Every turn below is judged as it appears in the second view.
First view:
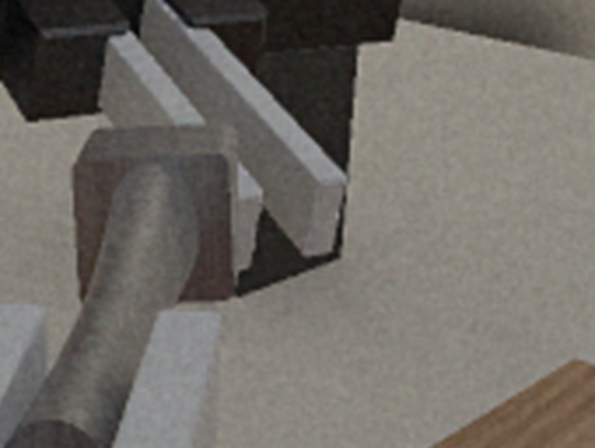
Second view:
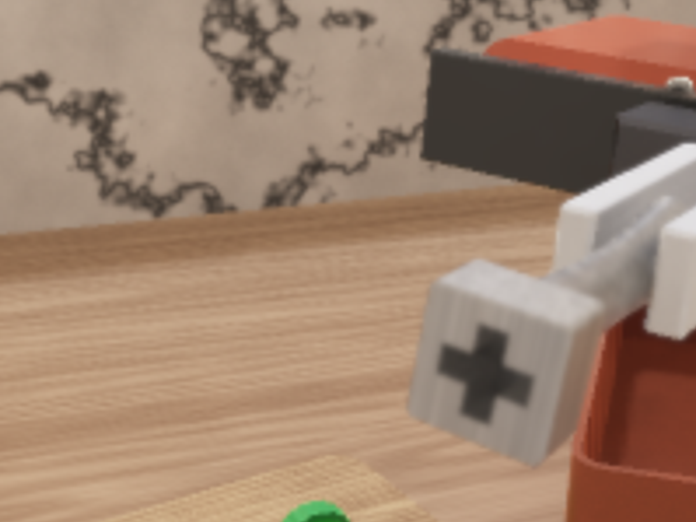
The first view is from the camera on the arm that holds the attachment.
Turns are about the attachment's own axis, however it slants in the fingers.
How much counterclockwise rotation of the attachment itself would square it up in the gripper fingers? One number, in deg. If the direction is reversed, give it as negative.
+5
